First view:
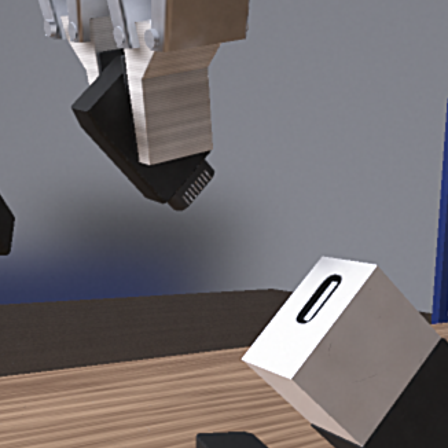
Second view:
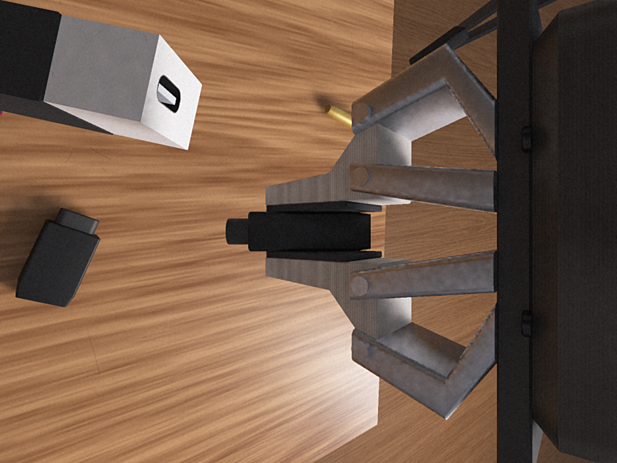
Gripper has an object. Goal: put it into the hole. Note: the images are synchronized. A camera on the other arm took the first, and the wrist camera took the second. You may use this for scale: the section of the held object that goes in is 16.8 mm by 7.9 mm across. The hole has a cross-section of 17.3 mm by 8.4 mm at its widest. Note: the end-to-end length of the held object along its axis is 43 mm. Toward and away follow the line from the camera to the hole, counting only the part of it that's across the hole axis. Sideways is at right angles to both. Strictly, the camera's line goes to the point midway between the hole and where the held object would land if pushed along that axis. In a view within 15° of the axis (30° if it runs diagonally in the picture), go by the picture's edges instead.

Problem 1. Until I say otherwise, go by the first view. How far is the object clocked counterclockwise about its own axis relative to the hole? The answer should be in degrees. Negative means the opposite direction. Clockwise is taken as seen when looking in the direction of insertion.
0

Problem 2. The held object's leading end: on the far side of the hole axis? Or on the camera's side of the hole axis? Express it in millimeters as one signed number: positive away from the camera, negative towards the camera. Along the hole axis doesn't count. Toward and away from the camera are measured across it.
41.0

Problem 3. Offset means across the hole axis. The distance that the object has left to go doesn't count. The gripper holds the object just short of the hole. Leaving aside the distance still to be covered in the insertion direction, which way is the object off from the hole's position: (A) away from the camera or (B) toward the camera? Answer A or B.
A

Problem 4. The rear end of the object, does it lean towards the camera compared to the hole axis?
Yes

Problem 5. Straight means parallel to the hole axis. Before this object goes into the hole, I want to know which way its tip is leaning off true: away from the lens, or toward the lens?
Away from the lens

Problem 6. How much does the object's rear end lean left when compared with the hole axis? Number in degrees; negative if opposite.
-3

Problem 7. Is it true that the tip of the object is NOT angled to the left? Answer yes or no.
no

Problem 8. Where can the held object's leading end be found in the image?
(193, 189)

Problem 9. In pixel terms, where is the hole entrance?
(318, 298)

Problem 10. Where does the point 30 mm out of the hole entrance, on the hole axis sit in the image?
(248, 225)

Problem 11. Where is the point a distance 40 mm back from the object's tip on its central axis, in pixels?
(108, 89)

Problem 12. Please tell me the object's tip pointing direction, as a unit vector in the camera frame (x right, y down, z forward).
[0.49, 0.57, 0.66]

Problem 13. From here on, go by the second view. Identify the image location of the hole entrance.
(169, 95)

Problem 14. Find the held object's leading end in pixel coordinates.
(232, 231)

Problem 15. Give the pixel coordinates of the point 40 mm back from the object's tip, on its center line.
(358, 231)

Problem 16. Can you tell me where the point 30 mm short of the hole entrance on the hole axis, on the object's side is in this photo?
(254, 112)

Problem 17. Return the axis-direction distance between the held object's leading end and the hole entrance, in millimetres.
33.5 mm

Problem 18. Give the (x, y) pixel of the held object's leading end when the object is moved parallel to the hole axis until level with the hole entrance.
(132, 208)

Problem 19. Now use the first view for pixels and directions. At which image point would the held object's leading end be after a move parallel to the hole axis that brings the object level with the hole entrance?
(265, 263)
